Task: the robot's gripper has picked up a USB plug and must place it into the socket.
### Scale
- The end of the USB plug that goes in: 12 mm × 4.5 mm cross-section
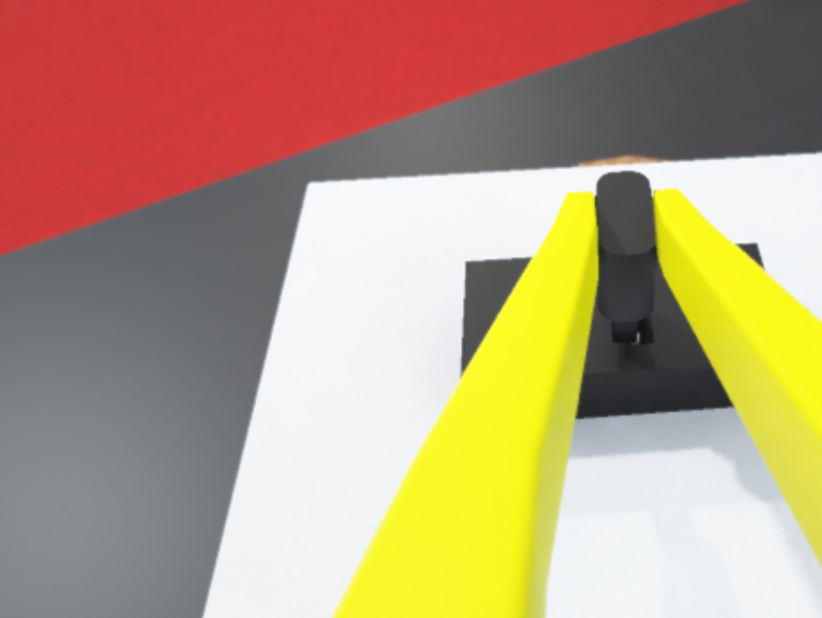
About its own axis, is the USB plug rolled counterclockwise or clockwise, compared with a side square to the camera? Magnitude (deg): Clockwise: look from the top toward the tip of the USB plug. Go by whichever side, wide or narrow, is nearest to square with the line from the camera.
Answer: Counterclockwise, 4 degrees
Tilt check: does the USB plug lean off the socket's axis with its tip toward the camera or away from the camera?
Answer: Away
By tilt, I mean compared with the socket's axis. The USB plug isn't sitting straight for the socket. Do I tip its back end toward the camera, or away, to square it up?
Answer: Away
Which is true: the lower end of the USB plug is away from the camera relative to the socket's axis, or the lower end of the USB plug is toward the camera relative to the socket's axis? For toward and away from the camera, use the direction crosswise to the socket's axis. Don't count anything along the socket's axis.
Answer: Toward
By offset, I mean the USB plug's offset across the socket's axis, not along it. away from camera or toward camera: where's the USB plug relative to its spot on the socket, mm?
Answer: toward camera, 2 mm
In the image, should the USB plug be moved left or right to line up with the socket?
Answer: Right
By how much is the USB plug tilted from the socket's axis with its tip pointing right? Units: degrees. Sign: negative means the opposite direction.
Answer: 0
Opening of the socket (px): (637, 317)
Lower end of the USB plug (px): (622, 315)
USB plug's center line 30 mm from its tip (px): (625, 213)
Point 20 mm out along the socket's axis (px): (639, 244)
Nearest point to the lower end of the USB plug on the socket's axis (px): (637, 307)
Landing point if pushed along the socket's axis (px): (622, 324)
